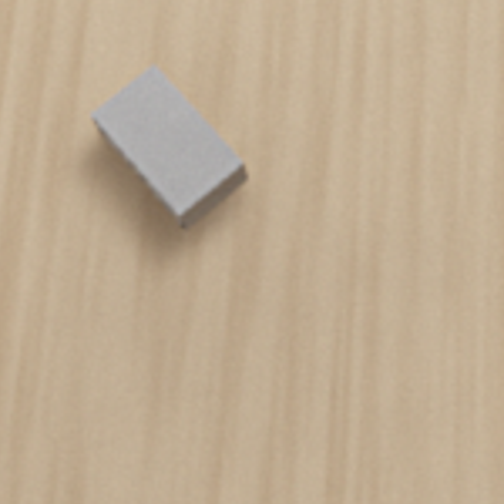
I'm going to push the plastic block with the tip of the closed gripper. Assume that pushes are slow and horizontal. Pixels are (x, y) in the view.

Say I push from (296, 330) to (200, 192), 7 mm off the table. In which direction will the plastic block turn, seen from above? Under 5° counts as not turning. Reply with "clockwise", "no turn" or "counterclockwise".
no turn
